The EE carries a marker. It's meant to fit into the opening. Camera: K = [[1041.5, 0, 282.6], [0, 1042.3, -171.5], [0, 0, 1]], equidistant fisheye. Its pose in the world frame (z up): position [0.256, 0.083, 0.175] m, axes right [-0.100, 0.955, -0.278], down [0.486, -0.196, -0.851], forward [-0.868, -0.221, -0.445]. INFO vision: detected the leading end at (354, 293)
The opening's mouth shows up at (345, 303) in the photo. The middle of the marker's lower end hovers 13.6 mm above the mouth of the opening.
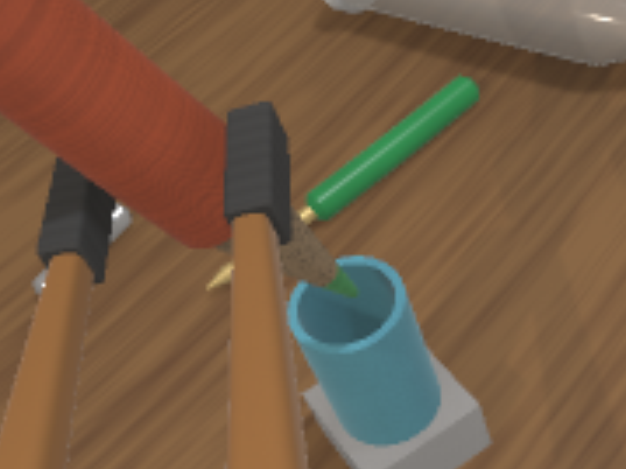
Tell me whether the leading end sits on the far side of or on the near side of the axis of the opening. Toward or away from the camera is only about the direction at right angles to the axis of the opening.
Near side

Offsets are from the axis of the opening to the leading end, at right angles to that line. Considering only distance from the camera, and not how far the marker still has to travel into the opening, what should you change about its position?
Move it farther from the camera

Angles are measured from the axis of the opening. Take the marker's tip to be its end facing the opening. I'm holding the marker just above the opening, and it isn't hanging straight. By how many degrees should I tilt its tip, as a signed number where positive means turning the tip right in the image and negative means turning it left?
-20.4°

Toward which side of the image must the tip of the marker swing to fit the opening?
Left

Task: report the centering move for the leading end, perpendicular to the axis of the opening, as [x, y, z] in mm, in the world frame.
[-8.0, -5.4, 0.0]

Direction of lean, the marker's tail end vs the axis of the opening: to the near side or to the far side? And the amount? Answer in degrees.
1.5 deg to the near side

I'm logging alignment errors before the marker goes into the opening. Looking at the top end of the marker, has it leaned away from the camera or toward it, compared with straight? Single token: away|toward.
toward

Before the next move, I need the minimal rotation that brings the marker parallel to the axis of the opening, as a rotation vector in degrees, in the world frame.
[-18, -9, 0]

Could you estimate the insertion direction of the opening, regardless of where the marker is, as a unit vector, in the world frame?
[0.00, 0.00, -1.00]

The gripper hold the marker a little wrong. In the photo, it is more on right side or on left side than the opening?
Right side

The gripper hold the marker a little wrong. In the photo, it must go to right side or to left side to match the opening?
Left side

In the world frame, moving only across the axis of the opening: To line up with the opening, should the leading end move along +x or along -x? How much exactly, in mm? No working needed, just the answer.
8 mm -x
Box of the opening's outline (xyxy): [297, 263, 395, 344]
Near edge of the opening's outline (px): (361, 340)
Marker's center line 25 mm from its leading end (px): (265, 230)
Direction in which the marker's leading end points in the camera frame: [0.58, 0.66, 0.48]
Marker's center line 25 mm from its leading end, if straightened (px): (315, 199)
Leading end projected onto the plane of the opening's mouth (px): (372, 336)
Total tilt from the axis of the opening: 20.5 deg
